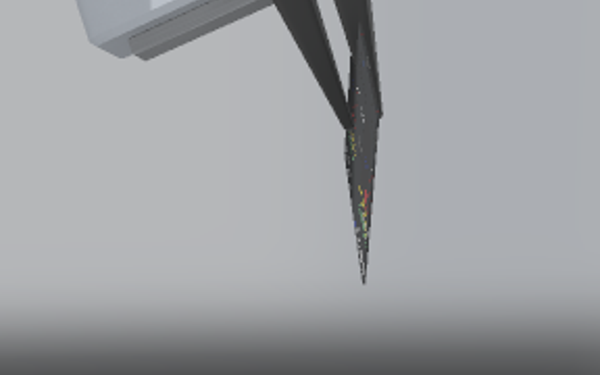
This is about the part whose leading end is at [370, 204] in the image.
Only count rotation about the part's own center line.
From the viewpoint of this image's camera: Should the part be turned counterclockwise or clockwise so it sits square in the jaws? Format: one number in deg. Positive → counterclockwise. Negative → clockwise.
+22
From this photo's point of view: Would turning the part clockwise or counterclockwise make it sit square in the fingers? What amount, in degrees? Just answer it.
counterclockwise, 22 degrees
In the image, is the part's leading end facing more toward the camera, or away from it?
toward
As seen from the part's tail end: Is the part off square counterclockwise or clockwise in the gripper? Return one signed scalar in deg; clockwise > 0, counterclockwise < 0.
-22
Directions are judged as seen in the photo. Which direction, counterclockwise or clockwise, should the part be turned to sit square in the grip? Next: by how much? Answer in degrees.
counterclockwise, 22 degrees
